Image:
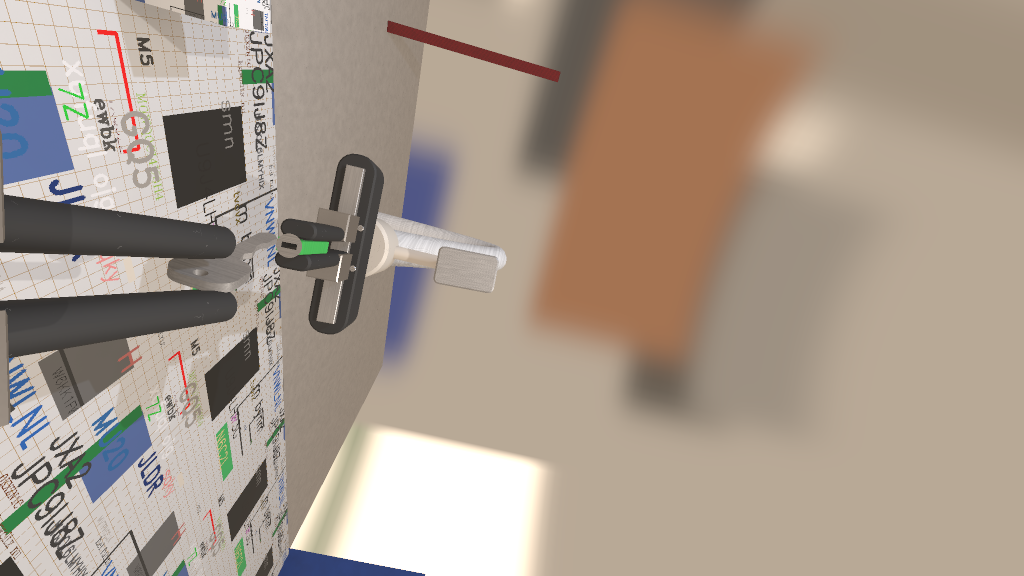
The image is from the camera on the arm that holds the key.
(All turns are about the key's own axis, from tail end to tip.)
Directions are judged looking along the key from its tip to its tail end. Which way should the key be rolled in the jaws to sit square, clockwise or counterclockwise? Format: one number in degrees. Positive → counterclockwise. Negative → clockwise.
-22
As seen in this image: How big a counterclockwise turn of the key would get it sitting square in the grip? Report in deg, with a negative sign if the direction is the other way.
22
